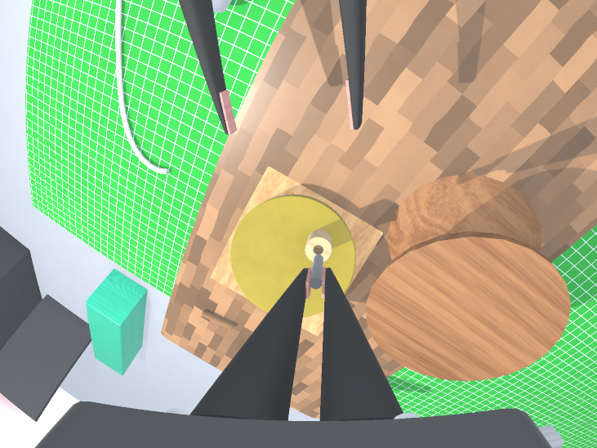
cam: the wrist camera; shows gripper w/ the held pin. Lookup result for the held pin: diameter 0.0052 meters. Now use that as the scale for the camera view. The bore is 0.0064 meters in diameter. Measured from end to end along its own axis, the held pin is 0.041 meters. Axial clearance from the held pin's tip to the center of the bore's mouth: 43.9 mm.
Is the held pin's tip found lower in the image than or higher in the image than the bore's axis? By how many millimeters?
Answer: 5 mm higher

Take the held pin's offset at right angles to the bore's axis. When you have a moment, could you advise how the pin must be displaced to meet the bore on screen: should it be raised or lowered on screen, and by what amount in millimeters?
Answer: Lowered, 5 mm

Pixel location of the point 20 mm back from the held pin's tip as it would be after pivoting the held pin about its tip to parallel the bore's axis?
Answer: (317, 269)

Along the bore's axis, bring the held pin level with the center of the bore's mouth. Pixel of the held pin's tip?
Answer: (320, 242)

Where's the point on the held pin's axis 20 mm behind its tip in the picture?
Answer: (317, 269)

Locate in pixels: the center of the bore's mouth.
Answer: (318, 250)

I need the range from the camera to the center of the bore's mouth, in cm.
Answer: 23.9 cm

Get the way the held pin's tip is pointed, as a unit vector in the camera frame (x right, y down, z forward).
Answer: [-0.02, -0.26, 0.96]
